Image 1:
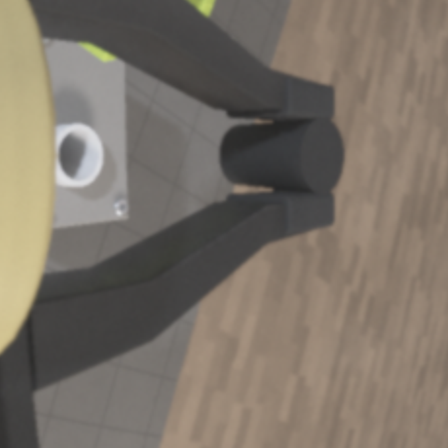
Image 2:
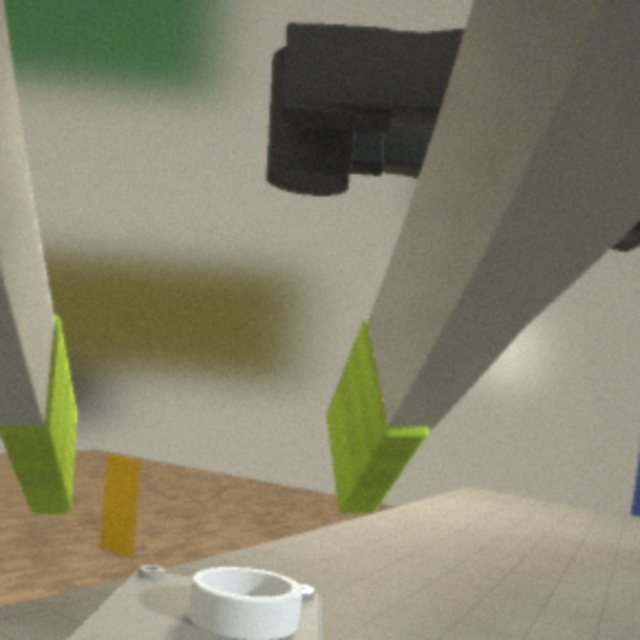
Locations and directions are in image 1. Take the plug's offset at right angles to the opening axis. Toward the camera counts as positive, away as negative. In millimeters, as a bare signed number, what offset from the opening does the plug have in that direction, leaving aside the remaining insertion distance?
4.6
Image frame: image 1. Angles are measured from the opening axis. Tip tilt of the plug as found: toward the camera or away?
As found, the tip is tilted 2° away from the camera.
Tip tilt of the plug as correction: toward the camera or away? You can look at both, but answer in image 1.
As correction, the tip should be tilted 2° toward the camera.
